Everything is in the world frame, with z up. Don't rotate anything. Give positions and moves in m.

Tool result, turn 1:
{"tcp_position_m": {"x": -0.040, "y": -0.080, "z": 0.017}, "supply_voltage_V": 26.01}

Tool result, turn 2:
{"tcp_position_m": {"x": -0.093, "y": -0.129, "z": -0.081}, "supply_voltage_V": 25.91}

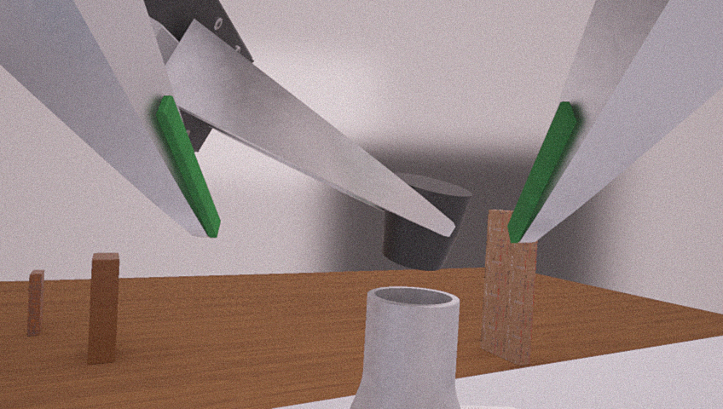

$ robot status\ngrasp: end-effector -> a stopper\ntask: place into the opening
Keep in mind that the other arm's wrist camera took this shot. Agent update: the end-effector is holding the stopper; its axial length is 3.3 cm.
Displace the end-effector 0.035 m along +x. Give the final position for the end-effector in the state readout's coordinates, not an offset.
{"x": -0.058, "y": -0.129, "z": -0.081}
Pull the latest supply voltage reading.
25.91 V
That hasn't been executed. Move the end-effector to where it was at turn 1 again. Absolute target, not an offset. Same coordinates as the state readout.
{"x": -0.040, "y": -0.080, "z": 0.017}
